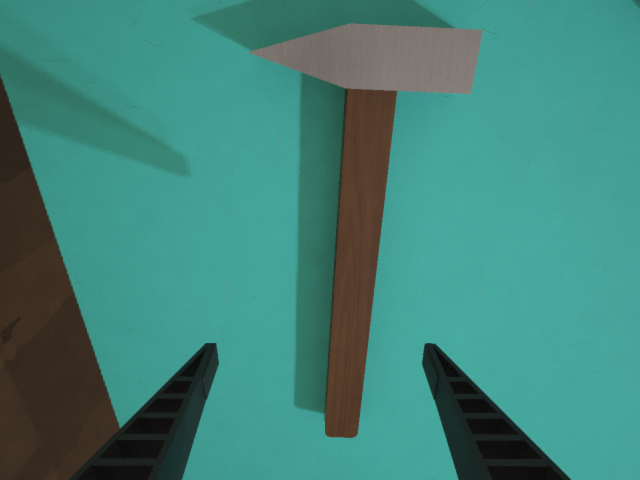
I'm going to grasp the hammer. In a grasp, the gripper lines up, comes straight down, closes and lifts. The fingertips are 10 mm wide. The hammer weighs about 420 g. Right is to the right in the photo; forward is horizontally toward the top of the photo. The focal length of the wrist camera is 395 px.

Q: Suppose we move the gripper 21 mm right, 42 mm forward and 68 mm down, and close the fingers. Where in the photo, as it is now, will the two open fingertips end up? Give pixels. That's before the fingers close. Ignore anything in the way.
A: [286, 189] and [443, 189]

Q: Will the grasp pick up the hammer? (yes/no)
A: no

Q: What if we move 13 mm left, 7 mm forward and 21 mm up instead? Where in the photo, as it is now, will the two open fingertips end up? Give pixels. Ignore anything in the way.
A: [160, 381] and [401, 381]

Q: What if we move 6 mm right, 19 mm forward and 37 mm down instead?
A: [247, 262] and [421, 262]
